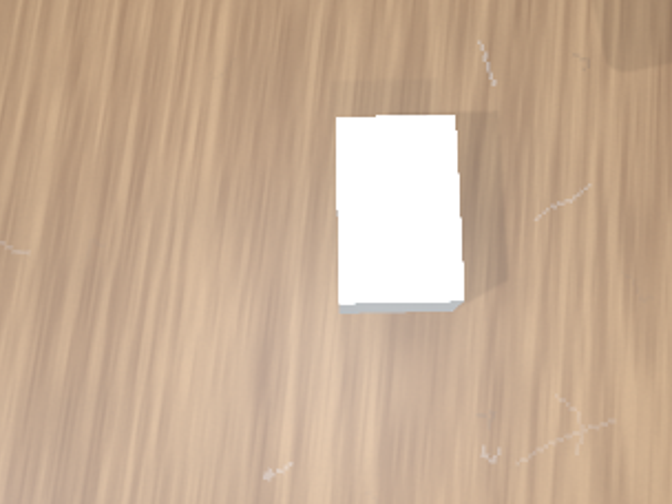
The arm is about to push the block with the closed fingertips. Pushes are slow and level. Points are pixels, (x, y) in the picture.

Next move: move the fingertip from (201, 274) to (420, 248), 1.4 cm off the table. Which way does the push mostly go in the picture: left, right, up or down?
right

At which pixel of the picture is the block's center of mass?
(395, 217)

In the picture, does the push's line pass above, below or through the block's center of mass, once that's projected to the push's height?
Below it

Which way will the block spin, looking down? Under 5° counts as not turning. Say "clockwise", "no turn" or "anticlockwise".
anticlockwise
